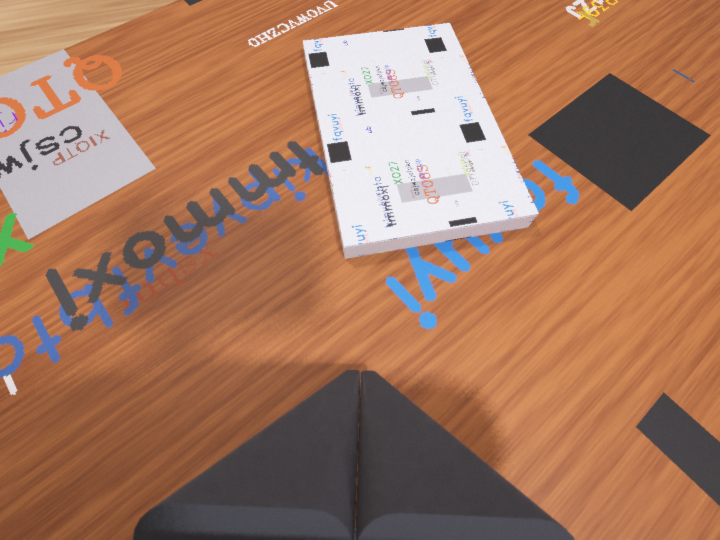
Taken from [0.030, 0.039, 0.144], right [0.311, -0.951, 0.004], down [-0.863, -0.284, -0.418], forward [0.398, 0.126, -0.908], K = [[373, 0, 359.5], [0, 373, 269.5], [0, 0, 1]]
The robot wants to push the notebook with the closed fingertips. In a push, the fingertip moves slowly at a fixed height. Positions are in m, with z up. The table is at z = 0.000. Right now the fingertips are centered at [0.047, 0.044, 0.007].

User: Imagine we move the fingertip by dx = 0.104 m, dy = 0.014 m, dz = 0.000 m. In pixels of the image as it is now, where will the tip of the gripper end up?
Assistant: [400, 157]

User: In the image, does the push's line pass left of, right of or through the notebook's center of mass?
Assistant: Through it

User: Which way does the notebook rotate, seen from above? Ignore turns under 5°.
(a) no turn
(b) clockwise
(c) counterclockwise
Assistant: a

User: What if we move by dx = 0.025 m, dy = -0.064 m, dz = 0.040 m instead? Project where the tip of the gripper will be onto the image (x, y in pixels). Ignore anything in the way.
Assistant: [622, 350]

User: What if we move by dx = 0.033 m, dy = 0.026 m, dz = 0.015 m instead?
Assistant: [321, 267]

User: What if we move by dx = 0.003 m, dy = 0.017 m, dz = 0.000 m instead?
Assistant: [317, 360]

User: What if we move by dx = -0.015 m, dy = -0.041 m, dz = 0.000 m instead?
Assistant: [465, 471]
